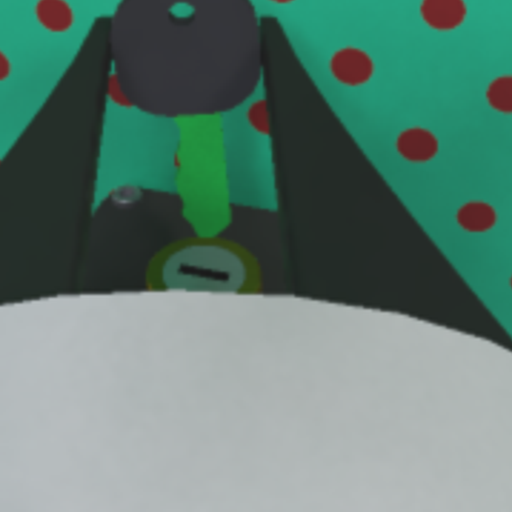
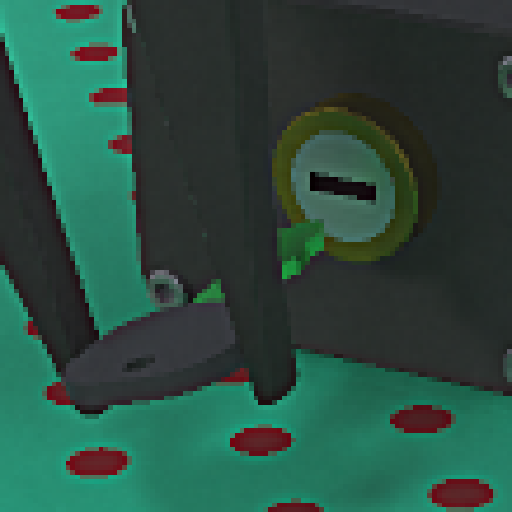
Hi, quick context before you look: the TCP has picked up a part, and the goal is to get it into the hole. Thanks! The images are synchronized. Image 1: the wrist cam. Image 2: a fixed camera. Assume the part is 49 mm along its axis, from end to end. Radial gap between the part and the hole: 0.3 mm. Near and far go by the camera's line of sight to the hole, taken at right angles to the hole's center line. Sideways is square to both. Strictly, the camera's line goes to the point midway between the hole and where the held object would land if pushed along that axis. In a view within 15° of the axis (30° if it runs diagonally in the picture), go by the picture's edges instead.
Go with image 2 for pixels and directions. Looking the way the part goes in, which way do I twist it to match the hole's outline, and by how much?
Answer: Clockwise, 16.2°
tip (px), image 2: [315, 227]
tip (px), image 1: [206, 233]
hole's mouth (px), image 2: [343, 187]
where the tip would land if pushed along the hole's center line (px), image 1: [206, 263]
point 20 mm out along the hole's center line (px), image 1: [203, 186]
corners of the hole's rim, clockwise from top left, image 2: [310, 172], [375, 184], [375, 202], [311, 190]
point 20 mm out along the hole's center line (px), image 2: [258, 246]
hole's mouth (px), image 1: [203, 273]
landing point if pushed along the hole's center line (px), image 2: [344, 206]
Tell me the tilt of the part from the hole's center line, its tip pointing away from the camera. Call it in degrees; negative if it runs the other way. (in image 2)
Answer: 4.0
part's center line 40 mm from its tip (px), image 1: [184, 35]
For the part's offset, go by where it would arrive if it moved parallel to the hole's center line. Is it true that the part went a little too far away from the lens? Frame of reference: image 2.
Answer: Yes
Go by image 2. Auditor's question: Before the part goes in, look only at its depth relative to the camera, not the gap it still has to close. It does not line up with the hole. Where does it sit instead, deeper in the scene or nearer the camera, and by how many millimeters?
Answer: Deeper in the scene, 1.6 mm
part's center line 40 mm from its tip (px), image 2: [161, 359]
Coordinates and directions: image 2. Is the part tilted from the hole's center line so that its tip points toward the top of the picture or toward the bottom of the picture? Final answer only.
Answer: up
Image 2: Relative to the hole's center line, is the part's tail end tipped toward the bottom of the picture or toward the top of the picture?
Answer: down
